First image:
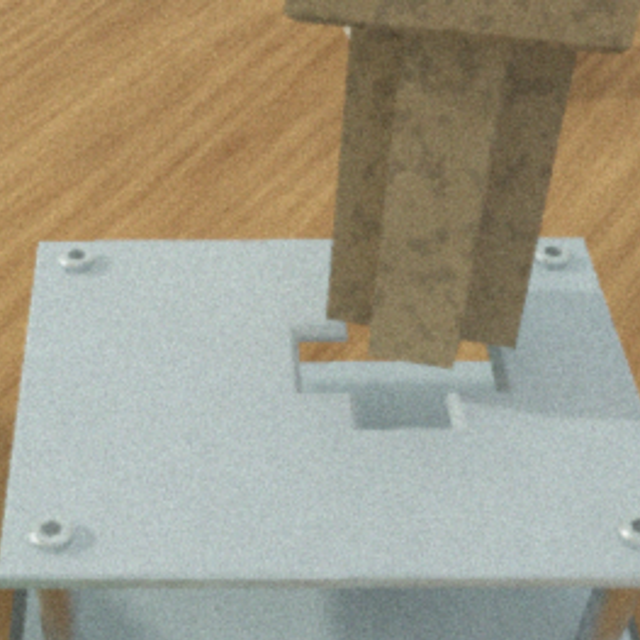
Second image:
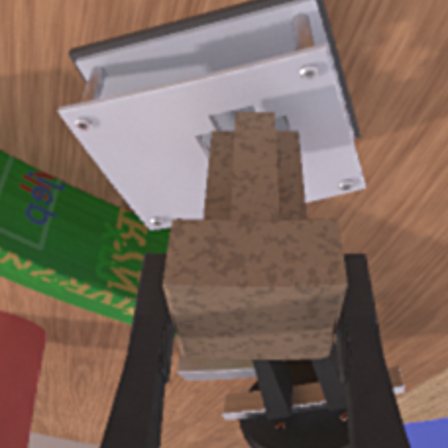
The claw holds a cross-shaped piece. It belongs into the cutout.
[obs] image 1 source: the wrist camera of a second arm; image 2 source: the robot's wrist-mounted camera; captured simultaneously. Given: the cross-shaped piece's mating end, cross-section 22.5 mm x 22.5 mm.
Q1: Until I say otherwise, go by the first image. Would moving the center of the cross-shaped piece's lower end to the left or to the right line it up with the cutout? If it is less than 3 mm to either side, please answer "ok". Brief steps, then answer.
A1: Tip at (425, 312), cutout at (397, 357)
Gap along the axis ≈ 4.5 mm
Pushed straight in, it lands at (420, 342)
Its miss has a component of 19.8 px to the right
Scale that way ≈ 8.25 px/mm
Offset = 19.8 / 8.25 = 2.4 mm
=> ok

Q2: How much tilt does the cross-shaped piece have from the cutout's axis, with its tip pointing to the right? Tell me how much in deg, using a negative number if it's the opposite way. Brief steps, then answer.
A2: Tip at (425, 312)
30 mm back along its center line: (462, 60)
If it were straight, that would be at (467, 73)
The difference has a component of 6.9 px to the left
At about 9.83 px/mm, that's 6.9 / 9.83 = 0.7 mm
Its tail end leans asin(0.7 / 30) = 1° that way, so its tip points to the right
=> 1

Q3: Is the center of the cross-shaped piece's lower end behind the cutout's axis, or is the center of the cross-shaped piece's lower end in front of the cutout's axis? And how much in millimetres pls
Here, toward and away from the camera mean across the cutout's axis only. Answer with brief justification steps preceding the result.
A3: The first image: tip at (425, 312), cutout at (397, 357)
The second image: tip at (255, 144), cutout at (246, 141)
Let g be the gap along the axis, d the offset away from the first image's camera, and s the offset to the right in the first image
s ≈ 2.4 mm
In the first image it looks 5.7 mm out along the axis: 0.78 g + 0.63 d - 0.01 s = 5.7
In the second image it looks 0.9 mm out along the axis: 0.75 g - 0.66 d - 0.05 s = 0.9
Solving: g = 4.5 mm, d = 3.5 mm
=> behind, 3.5 mm

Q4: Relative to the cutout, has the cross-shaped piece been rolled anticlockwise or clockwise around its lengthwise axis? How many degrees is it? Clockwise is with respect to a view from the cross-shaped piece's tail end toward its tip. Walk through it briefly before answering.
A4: Across its tip, its midline runs from (334, 298) to (520, 326)
Matched to the cutout, that would run from (332, 313) to (518, 311)
So it's rolled about 17° clockwise
=> clockwise, 17 deg

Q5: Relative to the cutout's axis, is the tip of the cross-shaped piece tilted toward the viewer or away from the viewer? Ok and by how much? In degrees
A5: toward, 6 deg

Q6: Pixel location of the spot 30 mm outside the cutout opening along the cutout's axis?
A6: (434, 129)

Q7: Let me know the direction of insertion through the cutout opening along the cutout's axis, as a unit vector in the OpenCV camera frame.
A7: [0.01, 0.65, 0.76]

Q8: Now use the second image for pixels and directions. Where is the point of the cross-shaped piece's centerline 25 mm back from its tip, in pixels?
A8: (255, 217)

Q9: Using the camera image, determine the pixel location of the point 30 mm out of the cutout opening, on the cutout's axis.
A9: (249, 233)

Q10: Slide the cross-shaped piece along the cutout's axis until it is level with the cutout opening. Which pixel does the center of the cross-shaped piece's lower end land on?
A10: (254, 132)
